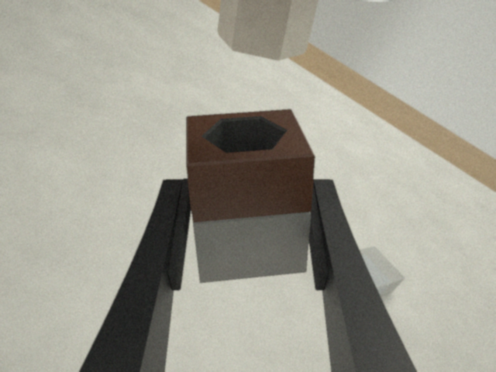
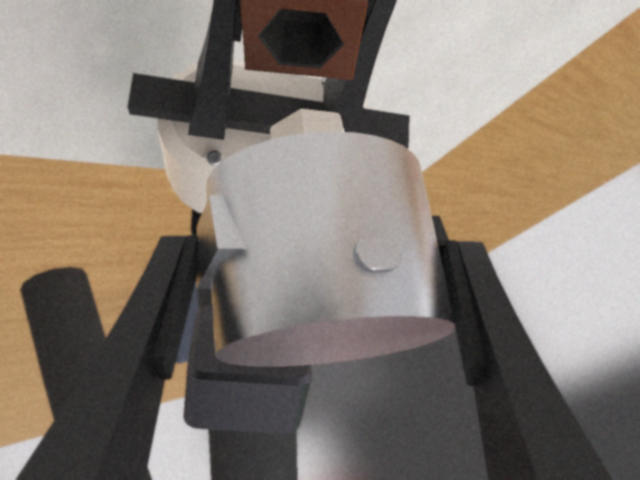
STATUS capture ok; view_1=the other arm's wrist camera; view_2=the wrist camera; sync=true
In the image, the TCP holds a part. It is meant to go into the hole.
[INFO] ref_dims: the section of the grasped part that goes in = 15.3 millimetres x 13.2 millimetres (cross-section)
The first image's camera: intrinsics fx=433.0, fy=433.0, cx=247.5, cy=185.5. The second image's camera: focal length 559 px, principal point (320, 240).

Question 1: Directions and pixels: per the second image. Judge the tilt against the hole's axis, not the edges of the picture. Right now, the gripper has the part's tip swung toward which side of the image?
Left
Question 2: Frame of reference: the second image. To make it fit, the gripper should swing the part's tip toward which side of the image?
Right
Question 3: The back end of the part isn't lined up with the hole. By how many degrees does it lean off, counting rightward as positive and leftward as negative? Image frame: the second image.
+10°
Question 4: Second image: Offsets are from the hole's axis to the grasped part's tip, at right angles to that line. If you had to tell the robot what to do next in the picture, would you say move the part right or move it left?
I'd say move it left.
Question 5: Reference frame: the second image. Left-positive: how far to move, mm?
2.7 mm
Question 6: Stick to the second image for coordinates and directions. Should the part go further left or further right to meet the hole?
left
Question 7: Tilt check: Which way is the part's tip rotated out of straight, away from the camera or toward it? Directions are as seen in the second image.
The tip is rotated 3° toward the camera.
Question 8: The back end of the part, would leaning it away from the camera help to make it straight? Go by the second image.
No
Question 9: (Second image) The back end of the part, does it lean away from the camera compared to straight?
Yes
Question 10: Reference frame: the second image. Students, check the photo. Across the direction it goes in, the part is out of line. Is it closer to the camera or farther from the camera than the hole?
Farther
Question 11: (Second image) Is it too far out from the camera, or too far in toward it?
Too far out from the camera, 4.0 mm.
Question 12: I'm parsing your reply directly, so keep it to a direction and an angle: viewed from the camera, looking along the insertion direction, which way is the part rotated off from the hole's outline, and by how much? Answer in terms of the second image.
clockwise 16°
